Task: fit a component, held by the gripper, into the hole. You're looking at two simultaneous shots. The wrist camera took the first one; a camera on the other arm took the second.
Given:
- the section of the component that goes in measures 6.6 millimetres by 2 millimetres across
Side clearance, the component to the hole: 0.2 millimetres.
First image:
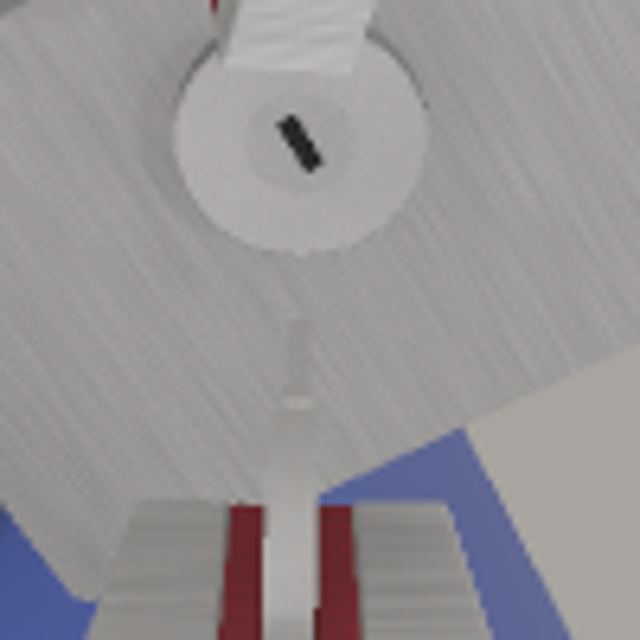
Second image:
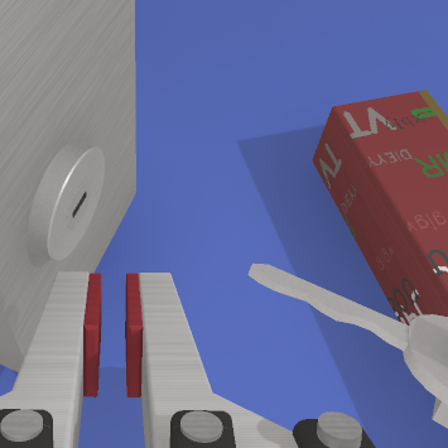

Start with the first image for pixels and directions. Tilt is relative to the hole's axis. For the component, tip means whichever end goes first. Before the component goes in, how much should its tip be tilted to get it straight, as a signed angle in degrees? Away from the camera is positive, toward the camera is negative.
-5°
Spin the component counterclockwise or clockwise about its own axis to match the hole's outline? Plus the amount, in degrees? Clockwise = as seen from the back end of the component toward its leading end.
Counterclockwise, 30 degrees
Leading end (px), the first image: [300, 329]
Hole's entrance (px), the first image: [300, 143]
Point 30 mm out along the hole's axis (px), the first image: [299, 267]
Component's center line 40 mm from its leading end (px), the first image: [292, 577]
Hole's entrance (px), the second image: [79, 204]
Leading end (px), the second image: [250, 269]
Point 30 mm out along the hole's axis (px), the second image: [198, 249]
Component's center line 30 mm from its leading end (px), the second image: [392, 332]
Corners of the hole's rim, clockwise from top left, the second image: [85, 190], [86, 196], [72, 219], [71, 213]
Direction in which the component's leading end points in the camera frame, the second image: [-0.87, -0.35, 0.35]
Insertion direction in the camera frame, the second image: [-0.91, -0.31, 0.28]
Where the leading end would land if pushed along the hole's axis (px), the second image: [79, 204]
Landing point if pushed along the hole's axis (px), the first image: [301, 143]
